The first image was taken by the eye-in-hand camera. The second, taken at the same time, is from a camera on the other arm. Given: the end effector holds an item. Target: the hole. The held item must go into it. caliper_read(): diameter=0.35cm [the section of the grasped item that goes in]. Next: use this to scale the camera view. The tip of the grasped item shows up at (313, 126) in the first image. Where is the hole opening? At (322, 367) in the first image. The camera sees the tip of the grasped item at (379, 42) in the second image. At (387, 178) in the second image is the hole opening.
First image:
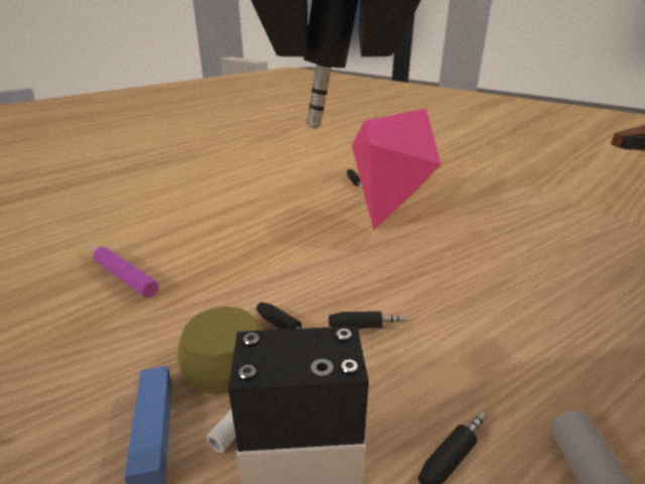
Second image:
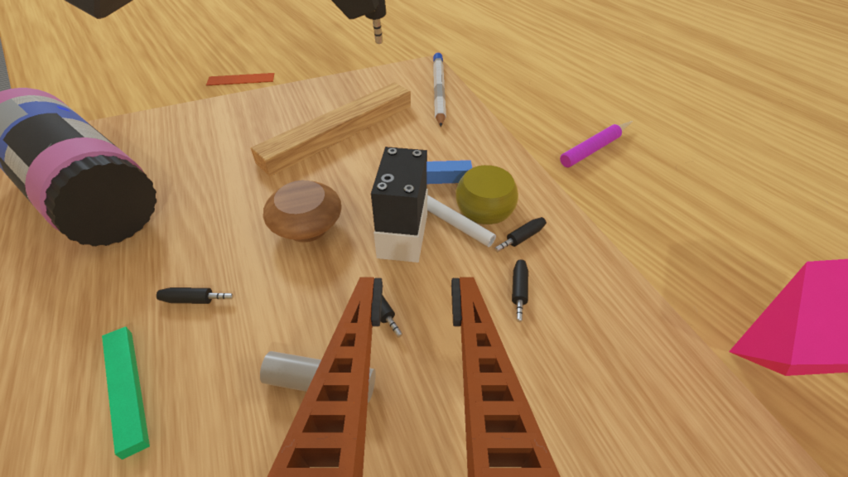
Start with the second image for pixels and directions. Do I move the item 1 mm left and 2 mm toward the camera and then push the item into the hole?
No. Tilt the item's upper end 3° right and 10° away from the camera, pivoting on its leading end. Then make that move, and guide it straight in.
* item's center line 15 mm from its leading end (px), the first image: (325, 58)
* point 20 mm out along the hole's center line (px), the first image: (322, 318)
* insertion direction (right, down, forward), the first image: [0.00, 0.87, 0.49]
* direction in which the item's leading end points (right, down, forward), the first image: [-0.18, 0.86, 0.48]
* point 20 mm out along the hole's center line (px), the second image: (385, 149)
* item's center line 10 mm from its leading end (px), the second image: (376, 21)
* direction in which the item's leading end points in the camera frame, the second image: [0.03, 0.54, 0.84]
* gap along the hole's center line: 77 mm
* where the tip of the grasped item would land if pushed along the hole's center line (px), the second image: (388, 175)
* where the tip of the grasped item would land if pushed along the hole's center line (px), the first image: (315, 367)
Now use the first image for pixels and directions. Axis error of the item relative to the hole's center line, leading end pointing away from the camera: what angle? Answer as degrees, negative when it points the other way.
0
